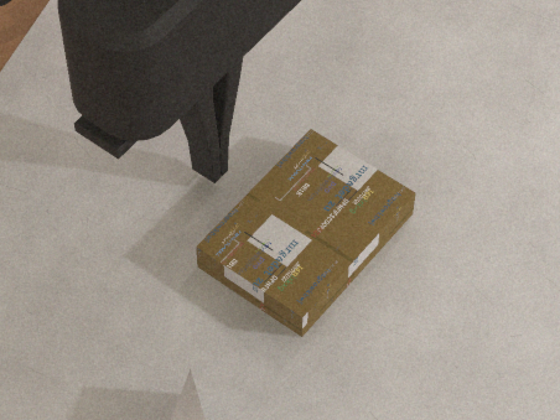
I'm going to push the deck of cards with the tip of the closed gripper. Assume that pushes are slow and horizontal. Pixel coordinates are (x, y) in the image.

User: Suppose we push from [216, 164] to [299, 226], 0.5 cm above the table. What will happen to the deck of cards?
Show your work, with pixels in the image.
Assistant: In the image, it goes mostly right.
The center of mass is at [306, 230].
The push's line passes through the center of mass.
Pushing right, through the center of mass, slides it with almost no turn.
Answer: It slides along with almost no turn.
